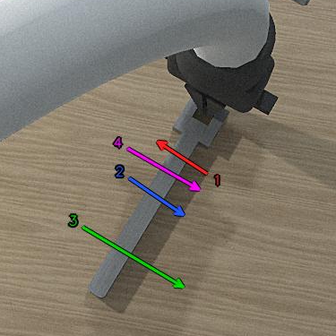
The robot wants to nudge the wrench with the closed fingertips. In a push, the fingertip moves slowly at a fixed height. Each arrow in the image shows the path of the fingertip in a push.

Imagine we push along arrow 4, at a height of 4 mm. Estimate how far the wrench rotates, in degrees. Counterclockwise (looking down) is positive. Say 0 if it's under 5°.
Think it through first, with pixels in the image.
The push goes from (128, 148) to (198, 189).
In the image, it goes mostly right.
The center of mass is at (160, 187).
The push's line passes above the center of mass.
Pushing right, above the center of mass, turns it clockwise.
Answer: -22
